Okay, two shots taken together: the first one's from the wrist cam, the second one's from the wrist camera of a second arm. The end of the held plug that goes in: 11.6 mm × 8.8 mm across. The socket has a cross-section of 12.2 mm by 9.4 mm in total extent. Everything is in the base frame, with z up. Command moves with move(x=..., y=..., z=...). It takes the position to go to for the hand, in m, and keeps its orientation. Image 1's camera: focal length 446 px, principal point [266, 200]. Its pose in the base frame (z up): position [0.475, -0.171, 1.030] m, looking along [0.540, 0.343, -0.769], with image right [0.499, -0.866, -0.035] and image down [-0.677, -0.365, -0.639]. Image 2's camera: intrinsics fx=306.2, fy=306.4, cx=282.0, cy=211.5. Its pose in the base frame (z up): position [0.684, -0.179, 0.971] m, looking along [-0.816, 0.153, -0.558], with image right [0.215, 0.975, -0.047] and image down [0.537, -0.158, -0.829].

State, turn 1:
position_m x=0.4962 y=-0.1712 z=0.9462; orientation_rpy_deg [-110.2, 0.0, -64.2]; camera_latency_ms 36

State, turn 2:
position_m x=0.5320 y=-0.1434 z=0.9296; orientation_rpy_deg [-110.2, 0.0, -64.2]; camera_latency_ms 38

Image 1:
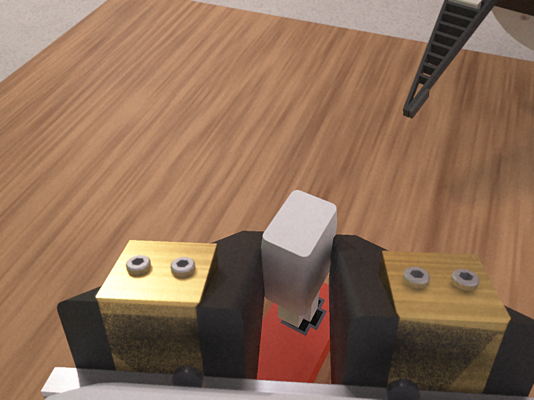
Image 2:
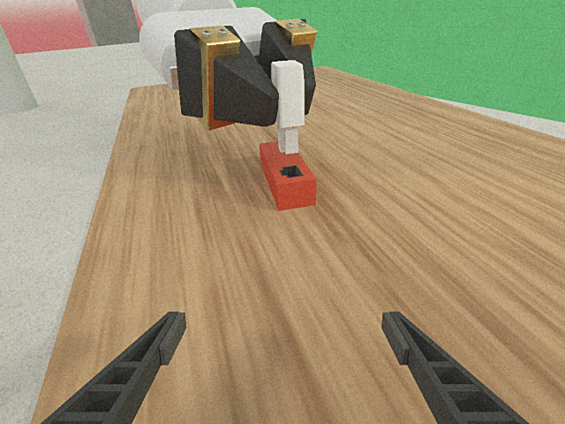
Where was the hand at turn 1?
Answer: x=0.4962 y=-0.1712 z=0.9462

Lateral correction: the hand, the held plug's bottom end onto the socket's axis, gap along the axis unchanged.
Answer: move(x=0.5365, y=-0.1434, z=0.9296)
